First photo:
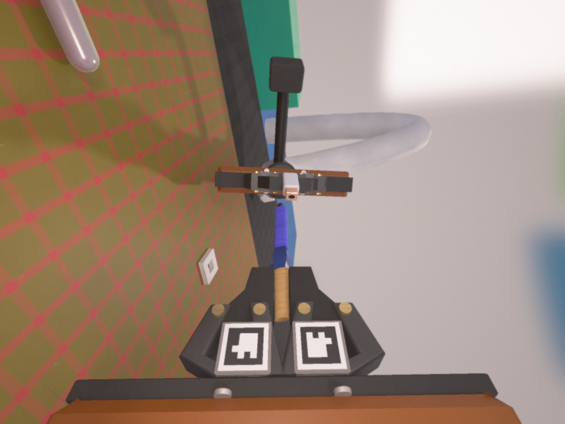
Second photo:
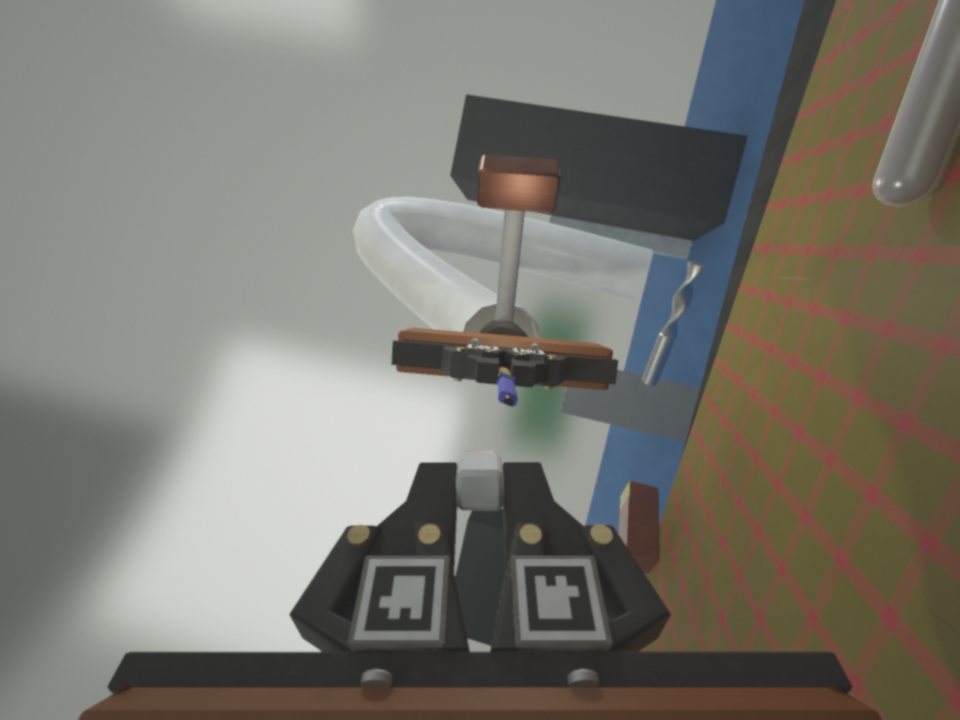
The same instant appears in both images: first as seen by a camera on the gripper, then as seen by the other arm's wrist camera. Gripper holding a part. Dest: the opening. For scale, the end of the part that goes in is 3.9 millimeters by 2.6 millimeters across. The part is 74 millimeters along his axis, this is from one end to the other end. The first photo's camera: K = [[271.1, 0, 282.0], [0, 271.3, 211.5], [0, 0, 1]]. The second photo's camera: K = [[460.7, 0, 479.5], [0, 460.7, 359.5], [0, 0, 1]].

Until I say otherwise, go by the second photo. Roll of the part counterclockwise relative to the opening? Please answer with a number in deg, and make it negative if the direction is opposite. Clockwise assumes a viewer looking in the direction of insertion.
22

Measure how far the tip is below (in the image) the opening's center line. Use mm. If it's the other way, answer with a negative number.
-13.9

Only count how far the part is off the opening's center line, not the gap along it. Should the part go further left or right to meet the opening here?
left

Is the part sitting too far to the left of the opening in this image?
No

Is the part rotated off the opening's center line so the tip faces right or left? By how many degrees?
Left, 2 degrees

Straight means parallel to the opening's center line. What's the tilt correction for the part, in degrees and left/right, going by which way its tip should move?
2° right

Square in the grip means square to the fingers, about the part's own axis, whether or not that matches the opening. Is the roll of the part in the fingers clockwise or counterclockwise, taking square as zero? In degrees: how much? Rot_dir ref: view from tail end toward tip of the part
Counterclockwise, 17 degrees

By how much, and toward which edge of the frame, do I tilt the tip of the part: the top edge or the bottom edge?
3° toward the top edge

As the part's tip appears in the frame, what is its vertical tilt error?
Tip tilted down
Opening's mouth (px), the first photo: x=291, y=196
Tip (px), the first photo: x=280, y=204
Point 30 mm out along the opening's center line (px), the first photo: x=294, y=227
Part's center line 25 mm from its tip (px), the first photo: x=281, y=232
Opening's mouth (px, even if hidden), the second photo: x=479, y=462
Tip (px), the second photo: x=508, y=401
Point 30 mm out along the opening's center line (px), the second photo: x=479, y=438
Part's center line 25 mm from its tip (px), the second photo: x=506, y=388
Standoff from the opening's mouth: 25.1 mm
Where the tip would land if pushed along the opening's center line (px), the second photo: x=513, y=415
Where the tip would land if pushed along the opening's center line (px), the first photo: x=279, y=180

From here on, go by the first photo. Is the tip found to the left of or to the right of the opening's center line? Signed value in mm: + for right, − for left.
-7.5

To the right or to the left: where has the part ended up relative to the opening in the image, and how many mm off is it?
To the left, 7.5 mm

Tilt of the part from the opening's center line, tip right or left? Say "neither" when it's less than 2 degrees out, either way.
neither

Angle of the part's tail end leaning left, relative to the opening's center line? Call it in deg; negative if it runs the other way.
1
